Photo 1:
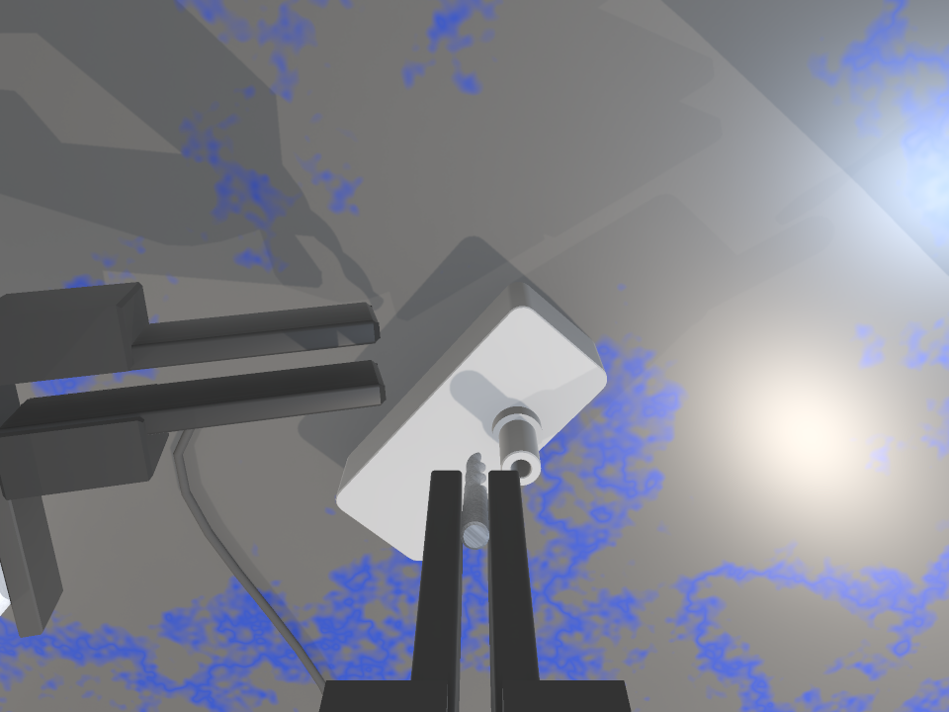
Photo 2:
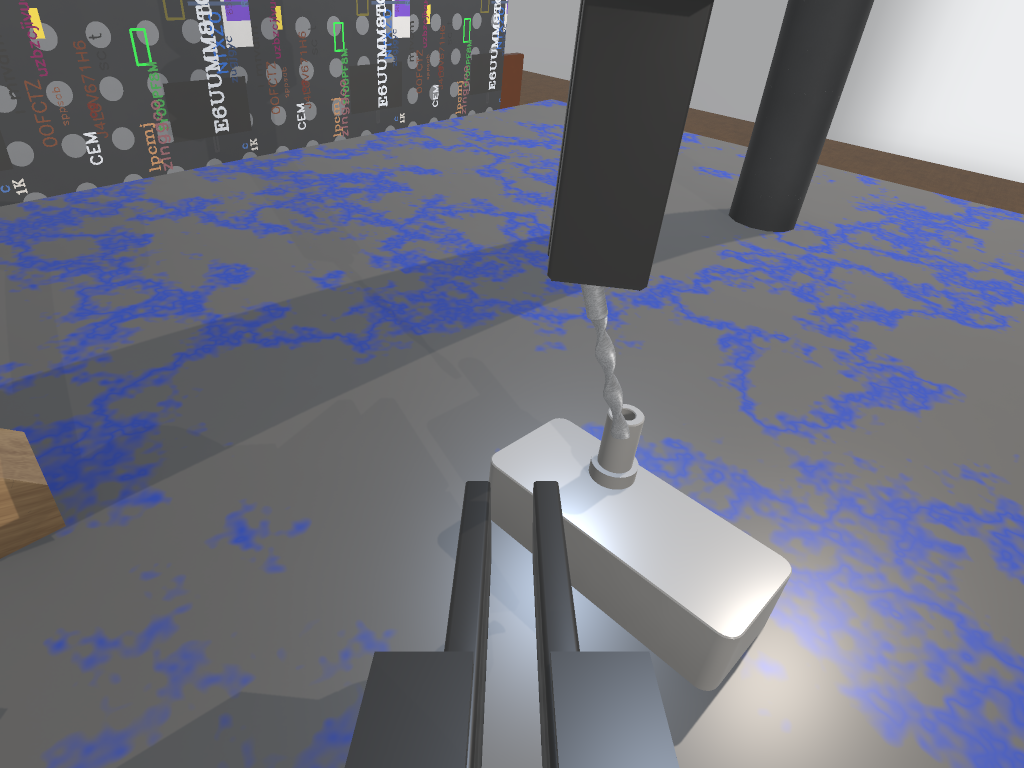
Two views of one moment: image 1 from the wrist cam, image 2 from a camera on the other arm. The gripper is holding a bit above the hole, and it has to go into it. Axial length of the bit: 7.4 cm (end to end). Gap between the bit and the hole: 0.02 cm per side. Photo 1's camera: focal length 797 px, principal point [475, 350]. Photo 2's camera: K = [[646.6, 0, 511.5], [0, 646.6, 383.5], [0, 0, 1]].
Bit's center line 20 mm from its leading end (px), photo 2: [610, 380]
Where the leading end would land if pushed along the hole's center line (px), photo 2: [620, 439]
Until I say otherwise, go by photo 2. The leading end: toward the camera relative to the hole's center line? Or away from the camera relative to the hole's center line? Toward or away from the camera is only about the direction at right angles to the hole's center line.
Toward
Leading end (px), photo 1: [476, 461]
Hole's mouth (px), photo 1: [520, 469]
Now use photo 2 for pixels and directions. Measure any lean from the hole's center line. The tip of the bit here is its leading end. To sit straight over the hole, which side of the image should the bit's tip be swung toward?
Left
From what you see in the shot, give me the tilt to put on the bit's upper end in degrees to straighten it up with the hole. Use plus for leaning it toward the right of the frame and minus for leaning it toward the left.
18.5°
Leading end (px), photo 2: [620, 436]
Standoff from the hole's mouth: 1.0 mm
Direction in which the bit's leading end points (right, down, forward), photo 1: [0.00, -0.05, 1.00]
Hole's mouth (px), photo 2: [626, 414]
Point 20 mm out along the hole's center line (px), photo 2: [639, 359]
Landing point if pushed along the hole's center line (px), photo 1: [476, 459]
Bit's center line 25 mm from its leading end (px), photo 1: [475, 480]
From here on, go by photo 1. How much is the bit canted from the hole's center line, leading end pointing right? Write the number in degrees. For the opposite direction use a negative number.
-0.8
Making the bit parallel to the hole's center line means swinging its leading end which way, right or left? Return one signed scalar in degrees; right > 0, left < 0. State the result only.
0.8
